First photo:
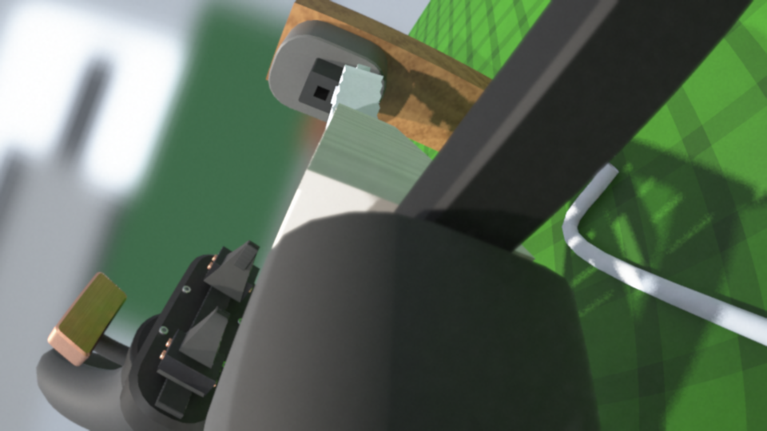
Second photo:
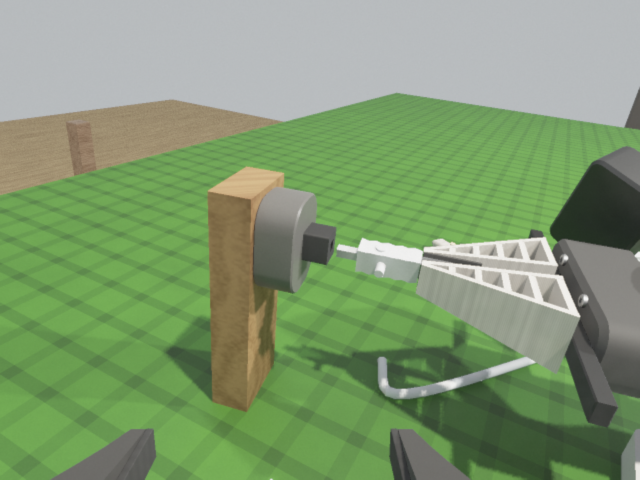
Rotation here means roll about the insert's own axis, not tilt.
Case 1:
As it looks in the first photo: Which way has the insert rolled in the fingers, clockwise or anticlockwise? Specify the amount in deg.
Anticlockwise, 8°
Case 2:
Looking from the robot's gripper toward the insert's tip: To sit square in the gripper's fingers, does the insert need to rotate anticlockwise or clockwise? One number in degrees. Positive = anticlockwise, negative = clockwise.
-8
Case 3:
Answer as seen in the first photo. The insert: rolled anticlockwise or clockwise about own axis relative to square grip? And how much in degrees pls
Anticlockwise, 8°
